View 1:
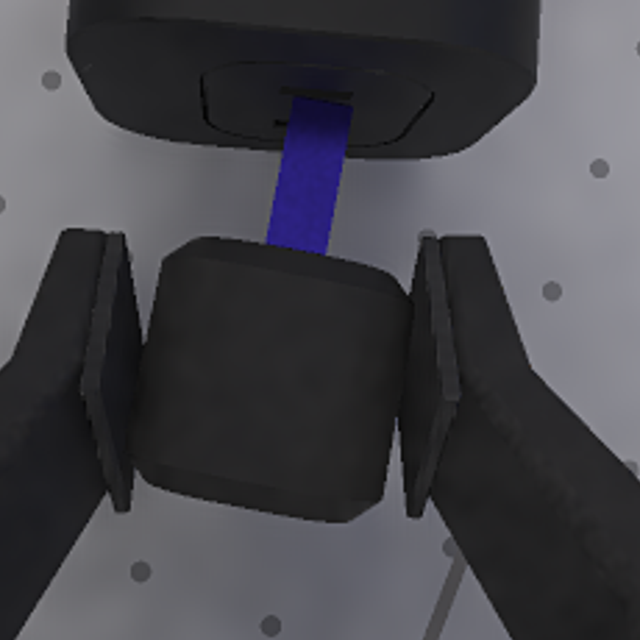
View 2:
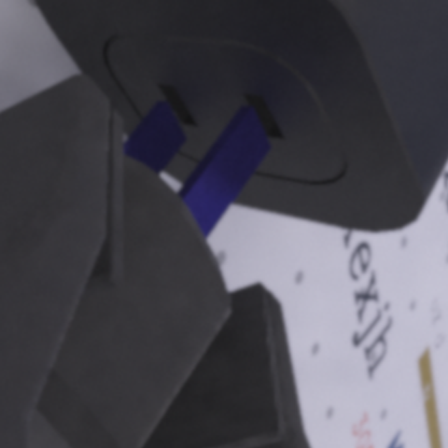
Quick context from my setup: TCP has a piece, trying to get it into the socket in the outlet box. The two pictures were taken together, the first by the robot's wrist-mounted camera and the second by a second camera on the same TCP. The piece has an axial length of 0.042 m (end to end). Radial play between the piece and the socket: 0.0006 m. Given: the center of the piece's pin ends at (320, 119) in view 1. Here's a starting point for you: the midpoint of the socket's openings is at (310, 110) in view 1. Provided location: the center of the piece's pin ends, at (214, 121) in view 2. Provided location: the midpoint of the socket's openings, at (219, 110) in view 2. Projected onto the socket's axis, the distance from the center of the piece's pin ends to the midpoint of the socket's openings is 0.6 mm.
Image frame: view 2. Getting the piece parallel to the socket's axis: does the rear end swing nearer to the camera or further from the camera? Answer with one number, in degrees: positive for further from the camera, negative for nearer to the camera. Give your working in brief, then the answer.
If it were straight, the piece would be seen about 62° from end-on
It's seen about 56° from end-on
Its rear end leans 62 - 56 = 6° nearer to the camera, so its leading end points further from the camera
Final answer: 6

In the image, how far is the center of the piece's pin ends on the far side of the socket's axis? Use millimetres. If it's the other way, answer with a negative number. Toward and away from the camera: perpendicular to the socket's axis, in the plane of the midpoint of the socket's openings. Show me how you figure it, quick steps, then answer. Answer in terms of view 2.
View 2: leading end at (214, 121), socket at (219, 110)
View 1: leading end at (320, 119), socket at (310, 110)
Let g be the gap along the axis, d the offset away from view 2's camera, and s the offset to the right in view 2
s ≈ 0.2 mm
In view 2 it looks 1.3 mm out along the axis: 0.88 g + 0.48 d = 1.3
In view 1 it looks 1.2 mm across the axis (right is positive): 0.67 d + 0.74 s = 1.2
Solving: g = 0.6 mm, d = 1.6 mm
Final answer: 1.6
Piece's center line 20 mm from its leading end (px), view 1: (286, 294)
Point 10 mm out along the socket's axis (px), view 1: (303, 199)
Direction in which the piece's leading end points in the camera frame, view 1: [0.19, -0.98, 0.10]
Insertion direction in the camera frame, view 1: [0.08, -0.99, 0.08]
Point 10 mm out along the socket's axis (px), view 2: (176, 176)
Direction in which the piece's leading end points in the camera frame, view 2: [0.56, -0.72, 0.40]
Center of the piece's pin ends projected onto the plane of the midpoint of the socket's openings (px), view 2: (217, 117)
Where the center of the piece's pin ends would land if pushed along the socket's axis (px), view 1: (320, 113)

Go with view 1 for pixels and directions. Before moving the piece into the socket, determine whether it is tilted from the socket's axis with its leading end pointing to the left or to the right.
Right

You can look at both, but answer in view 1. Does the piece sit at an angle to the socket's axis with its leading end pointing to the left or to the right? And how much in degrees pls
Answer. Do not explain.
6° right
